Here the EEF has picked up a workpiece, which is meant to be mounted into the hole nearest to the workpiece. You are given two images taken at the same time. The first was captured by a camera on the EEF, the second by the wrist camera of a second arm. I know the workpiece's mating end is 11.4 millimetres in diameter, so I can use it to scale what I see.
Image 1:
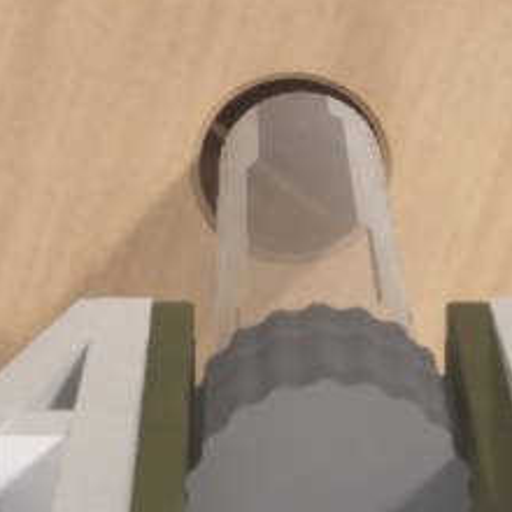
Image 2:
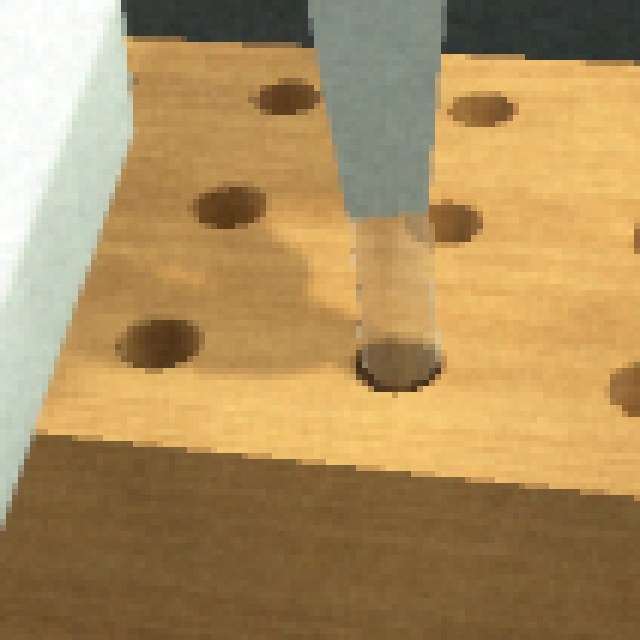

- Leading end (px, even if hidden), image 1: [300, 166]
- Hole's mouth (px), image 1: [291, 170]
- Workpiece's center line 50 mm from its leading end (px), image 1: [325, 480]
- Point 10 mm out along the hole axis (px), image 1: [293, 217]
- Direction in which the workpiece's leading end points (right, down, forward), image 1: [-0.01, -0.39, 0.92]
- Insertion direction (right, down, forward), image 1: [0.00, -0.39, 0.92]
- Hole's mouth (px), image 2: [398, 363]
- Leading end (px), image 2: [400, 365]
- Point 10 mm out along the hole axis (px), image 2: [394, 310]
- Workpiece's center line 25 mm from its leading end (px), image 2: [391, 229]
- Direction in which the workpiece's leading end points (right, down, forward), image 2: [0.06, 0.88, 0.48]
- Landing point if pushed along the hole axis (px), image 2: [400, 366]
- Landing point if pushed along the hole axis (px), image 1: [300, 166]

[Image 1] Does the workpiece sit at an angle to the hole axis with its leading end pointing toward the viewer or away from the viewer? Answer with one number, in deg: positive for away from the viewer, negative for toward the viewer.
0

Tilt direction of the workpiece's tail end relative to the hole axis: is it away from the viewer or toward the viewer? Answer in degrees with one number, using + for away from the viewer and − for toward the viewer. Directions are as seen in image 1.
0

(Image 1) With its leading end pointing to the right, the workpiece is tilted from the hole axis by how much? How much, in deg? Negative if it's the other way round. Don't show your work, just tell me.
0

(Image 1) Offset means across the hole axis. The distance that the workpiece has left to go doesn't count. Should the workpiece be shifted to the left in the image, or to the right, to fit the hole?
It should be shifted to the left.
